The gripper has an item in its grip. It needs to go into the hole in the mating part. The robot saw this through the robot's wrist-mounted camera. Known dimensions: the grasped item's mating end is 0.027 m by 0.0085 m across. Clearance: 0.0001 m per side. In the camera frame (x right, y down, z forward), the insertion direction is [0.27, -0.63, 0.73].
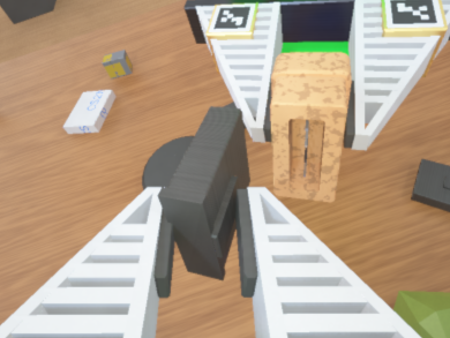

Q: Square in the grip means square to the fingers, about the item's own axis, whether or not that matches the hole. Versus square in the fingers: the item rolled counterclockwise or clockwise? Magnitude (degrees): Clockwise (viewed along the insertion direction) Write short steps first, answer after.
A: Across its leading end, its midline runs from [217, 144] to [246, 148]
Square in the fingers, that would run from [216, 142] to [246, 150]
So it's rolled about 10° counterclockwise
Answer: 10° counterclockwise

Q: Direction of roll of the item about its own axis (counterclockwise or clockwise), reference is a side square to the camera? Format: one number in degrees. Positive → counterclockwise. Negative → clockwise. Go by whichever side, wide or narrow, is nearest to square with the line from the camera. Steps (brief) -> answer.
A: Across its leading end, its midline runs from [217, 144] to [246, 148]
Square to the camera, that would run from [217, 140] to [246, 152]
So it's rolled about 22° counterclockwise
Answer: 22

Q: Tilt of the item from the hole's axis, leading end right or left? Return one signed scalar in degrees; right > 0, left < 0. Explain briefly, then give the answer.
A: Leading end at [231, 146]
20 mm back along its center line: [208, 206]
If it were straight, that would be at [211, 206]
The difference has a component of 3.8 px left
At about 4.36 px/mm, that's 3.8 / 4.36 = 0.9 mm
Its rear end leans asin(0.9 / 20) = 3° that way, so its leading end points right
Answer: 3

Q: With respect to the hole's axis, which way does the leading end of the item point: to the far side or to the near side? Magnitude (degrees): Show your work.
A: If it were straight, the item would be seen about 46° from end-on
It's seen about 47° from end-on
Its rear end leans 47 - 46 = 1° to the far side, so its leading end points to the near side
Answer: 1° to the near side

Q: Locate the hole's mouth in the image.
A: [305, 158]

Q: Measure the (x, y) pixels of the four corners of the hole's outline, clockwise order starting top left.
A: [288, 118], [325, 120], [319, 192], [288, 188]

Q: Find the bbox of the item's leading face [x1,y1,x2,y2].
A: [209, 105, 250, 181]

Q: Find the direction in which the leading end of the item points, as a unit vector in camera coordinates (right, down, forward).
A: [0.31, -0.62, 0.72]

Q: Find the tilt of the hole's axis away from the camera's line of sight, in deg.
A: 45

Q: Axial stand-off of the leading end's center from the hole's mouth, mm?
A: 3.8 mm

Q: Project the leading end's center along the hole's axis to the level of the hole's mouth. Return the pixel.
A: [234, 137]
